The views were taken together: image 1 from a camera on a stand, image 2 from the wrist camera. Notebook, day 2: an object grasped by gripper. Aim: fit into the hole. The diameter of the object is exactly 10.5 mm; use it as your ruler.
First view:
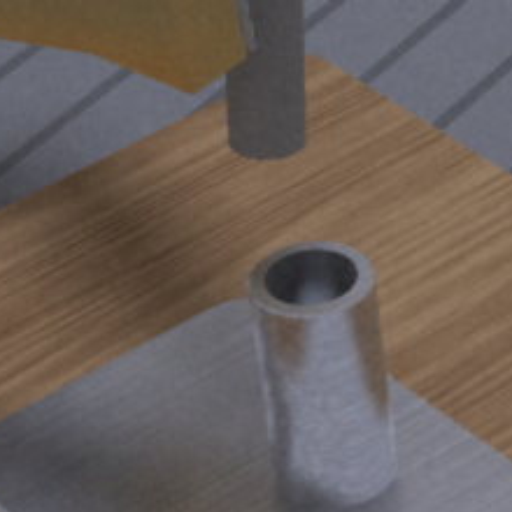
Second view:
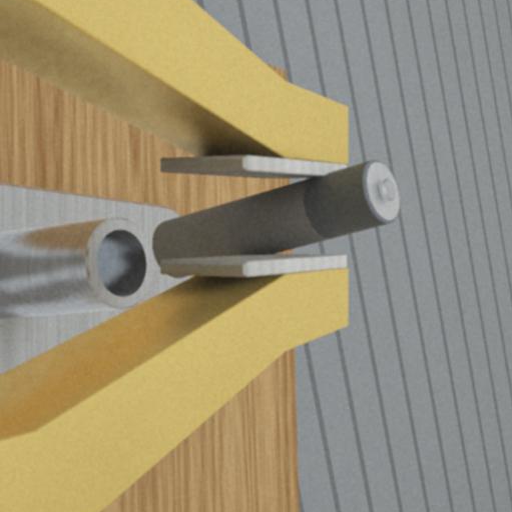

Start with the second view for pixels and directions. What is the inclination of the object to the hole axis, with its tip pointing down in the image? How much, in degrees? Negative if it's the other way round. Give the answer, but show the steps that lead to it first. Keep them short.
Tip at (172, 249)
30 mm back along its center line: (311, 211)
If it were straight, that would be at (316, 234)
The difference has a component of 23.6 px up in the image
At about 6.09 px/mm, that's 23.6 / 6.09 = 3.9 mm
Its back end leans asin(3.9 / 30) = 7° that way, so its tip points down in the image
Answer: +7
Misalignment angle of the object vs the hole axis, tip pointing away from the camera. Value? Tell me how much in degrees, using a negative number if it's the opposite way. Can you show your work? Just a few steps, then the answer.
Tip at (172, 249)
30 mm back along its center line: (311, 211)
If it were straight, that would be at (316, 234)
The difference has a component of 1.0 px closer to the camera
At about 3.4 px/mm, that's 1.0 / 3.4 = 0.3 mm
Its back end leans asin(0.3 / 30) = 1° that way, so its tip points farther from the camera
Answer: +1
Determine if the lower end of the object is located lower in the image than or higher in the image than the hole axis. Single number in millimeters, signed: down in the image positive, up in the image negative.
-1.5
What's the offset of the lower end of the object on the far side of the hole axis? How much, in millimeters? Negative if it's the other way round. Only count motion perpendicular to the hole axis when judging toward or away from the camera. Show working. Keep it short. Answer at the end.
The second view: tip at (172, 249), hole at (122, 263)
The first view: tip at (267, 143), hole at (311, 277)
Let g be the gap along the axis, d the offset away from the second view's camera, and s the offset downward in the second view
s ≈ -1.5 mm
In the second view it looks 8.5 mm out along the axis: 0.72 g + 0.69 d = 8.5
In the first view it looks 18.5 mm out along the axis: 0.81 g - 0.44 d - 0.39 s = 18.5
Solving: g = 18.4 mm, d = -6.9 mm
Answer: -6.9
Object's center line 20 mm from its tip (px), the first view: (263, 7)
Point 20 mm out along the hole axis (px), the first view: (295, 155)
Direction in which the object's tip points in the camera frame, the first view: [-0.02, 0.81, 0.58]
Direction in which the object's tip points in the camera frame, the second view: [-0.89, 0.23, 0.41]
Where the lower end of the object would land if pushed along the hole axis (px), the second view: (93, 258)
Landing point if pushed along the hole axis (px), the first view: (282, 253)
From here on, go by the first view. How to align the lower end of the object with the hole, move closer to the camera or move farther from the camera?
Closer
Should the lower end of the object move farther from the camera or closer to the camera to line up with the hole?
Closer
